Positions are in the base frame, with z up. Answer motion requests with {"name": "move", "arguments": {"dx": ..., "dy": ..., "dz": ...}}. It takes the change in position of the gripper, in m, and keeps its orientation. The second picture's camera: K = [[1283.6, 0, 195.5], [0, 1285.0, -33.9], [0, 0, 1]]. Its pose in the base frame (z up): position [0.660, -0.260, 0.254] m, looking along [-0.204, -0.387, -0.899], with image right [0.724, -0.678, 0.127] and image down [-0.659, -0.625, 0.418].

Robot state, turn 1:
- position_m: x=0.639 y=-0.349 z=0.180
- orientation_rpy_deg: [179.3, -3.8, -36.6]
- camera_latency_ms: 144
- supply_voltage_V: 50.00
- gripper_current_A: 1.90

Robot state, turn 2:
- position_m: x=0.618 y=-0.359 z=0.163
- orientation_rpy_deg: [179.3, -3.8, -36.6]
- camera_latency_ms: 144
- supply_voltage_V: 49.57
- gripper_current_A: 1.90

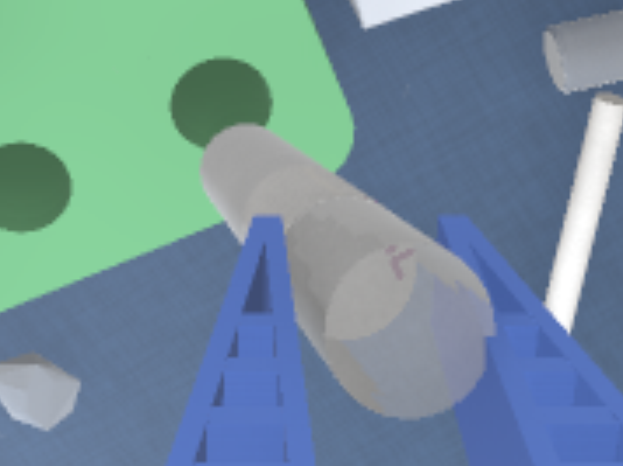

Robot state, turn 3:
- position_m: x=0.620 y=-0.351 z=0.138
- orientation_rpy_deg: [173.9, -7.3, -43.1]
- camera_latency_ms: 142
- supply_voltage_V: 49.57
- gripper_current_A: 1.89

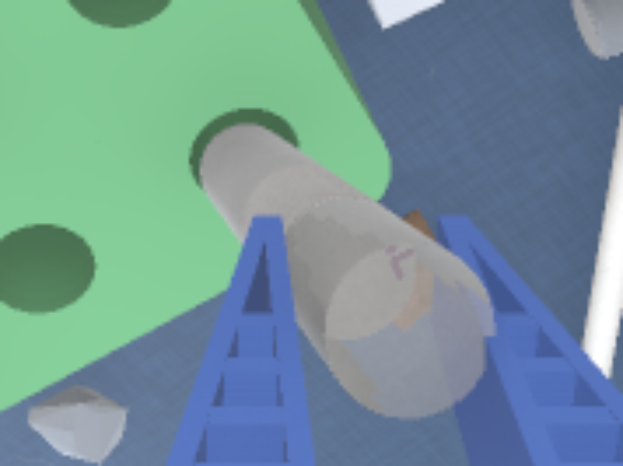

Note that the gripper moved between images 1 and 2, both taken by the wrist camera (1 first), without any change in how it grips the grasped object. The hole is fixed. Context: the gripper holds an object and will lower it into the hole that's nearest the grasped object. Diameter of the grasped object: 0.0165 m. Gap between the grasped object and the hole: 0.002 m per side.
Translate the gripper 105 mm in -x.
{"name": "move", "arguments": {"dx": -0.105, "dy": 0.000, "dz": 0.000}}
